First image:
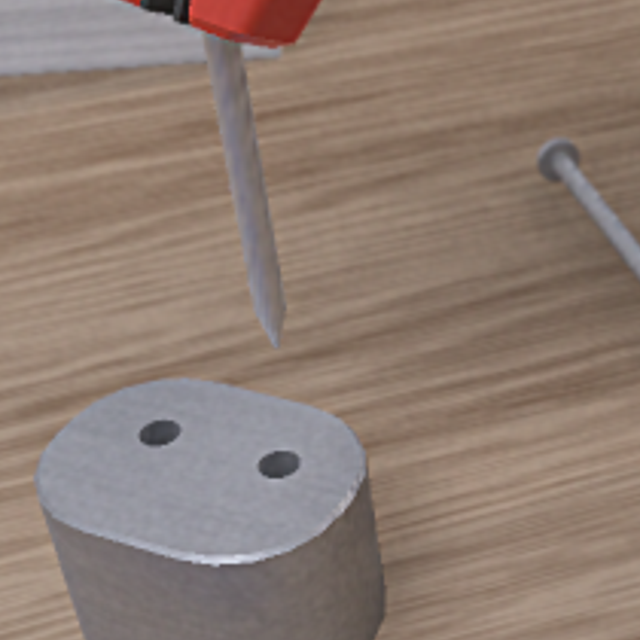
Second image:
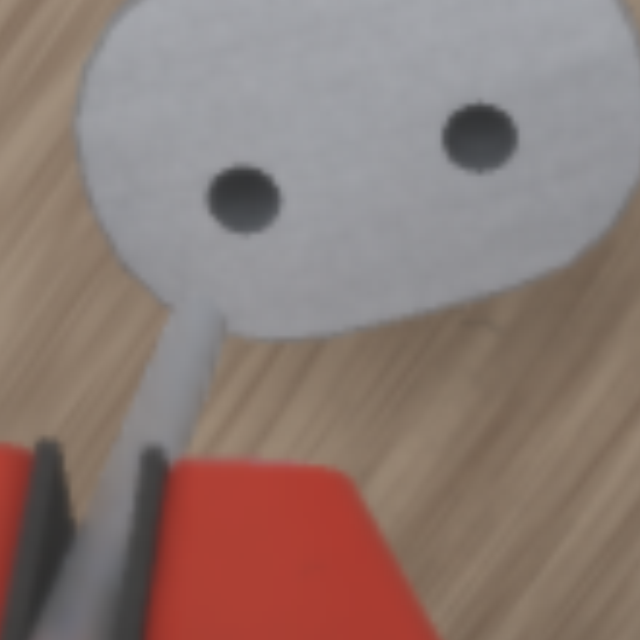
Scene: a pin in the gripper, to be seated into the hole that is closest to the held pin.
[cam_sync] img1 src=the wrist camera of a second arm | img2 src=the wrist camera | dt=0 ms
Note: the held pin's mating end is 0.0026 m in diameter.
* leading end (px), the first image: (277, 347)
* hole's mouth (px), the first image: (279, 464)
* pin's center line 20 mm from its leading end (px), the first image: (236, 118)
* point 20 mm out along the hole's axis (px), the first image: (240, 262)
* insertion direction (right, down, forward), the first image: [0.04, 0.77, 0.63]
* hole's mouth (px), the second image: (244, 200)
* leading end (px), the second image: (207, 299)
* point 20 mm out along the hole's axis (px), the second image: (196, 327)
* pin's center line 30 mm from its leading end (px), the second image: (103, 575)
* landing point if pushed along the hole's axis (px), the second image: (233, 229)
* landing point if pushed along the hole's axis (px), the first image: (297, 457)

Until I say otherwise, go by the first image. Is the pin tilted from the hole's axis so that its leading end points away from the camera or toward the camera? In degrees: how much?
0 degrees

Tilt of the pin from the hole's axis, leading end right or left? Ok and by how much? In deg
0 degrees
